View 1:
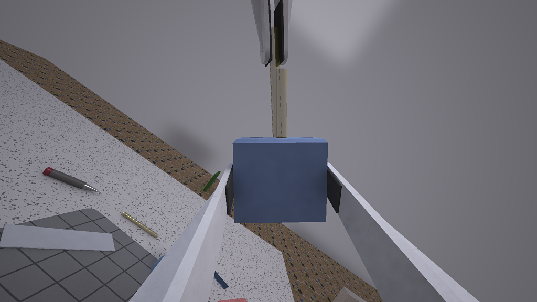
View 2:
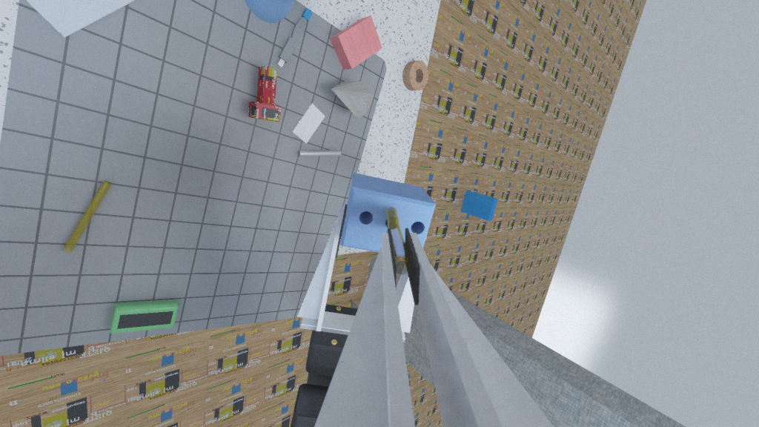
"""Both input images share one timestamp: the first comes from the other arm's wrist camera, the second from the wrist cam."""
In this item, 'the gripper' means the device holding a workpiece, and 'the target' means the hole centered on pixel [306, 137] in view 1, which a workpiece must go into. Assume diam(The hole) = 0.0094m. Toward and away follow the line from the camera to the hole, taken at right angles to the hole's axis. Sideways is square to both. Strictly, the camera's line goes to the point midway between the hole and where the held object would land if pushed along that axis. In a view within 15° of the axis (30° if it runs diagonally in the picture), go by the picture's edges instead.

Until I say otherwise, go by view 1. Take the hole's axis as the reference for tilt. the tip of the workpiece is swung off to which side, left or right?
right

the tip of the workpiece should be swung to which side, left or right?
left

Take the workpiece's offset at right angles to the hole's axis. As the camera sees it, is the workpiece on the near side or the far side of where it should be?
the far side

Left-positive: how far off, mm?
21 mm
